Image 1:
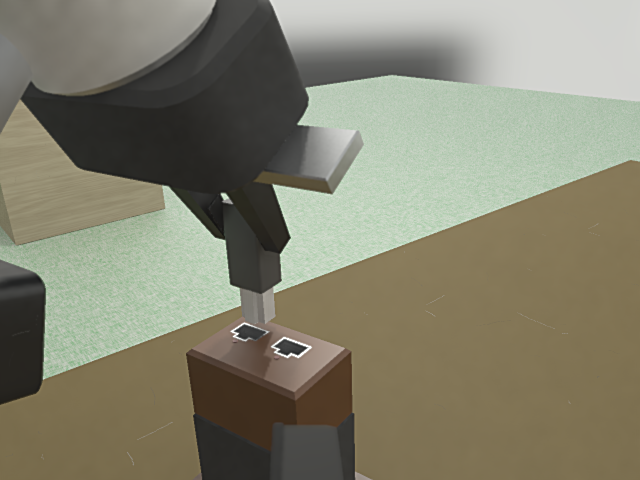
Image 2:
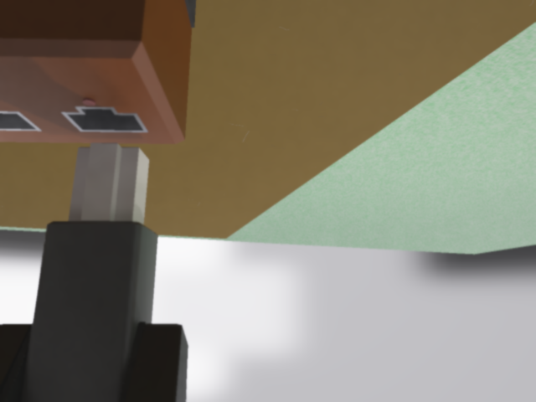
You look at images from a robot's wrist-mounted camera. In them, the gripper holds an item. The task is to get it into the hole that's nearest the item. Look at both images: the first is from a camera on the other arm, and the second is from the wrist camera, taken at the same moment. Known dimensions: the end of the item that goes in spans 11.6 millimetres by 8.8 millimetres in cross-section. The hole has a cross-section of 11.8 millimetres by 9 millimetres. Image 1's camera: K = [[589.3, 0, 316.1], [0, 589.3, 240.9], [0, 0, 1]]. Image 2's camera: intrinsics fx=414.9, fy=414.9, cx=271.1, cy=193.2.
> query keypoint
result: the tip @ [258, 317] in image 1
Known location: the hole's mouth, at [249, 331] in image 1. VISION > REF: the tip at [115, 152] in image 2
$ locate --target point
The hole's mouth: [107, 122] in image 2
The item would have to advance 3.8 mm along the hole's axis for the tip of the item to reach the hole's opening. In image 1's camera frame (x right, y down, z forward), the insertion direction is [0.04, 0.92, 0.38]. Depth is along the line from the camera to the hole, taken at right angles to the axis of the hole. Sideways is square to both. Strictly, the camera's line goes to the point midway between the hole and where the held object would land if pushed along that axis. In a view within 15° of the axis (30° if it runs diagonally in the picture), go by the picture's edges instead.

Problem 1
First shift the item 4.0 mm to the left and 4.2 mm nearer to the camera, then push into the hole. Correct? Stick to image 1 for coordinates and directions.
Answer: Yes. It's already straight, so go ahead.

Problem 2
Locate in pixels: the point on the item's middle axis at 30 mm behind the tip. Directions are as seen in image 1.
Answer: [252, 247]

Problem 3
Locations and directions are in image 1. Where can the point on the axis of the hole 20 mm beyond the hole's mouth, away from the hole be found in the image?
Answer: [245, 286]

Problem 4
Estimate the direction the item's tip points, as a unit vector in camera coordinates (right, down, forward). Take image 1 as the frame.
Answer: [0.04, 0.92, 0.38]

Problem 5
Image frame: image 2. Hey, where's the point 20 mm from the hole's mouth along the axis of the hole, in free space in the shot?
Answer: [94, 228]

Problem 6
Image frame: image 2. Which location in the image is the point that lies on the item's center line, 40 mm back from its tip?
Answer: [91, 371]

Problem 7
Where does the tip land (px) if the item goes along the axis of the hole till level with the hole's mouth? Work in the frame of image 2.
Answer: [117, 135]

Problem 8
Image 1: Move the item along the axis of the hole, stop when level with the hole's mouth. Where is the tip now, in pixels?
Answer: [259, 325]

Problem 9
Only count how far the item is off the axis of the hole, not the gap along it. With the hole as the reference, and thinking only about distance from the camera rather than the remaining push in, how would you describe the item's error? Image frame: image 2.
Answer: Further from the camera than the target

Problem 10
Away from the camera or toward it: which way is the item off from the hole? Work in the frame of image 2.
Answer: away

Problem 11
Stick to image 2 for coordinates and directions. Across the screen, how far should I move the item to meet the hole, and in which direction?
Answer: 2.0 mm to the left

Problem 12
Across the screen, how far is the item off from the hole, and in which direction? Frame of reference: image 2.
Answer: 2.0 mm to the right
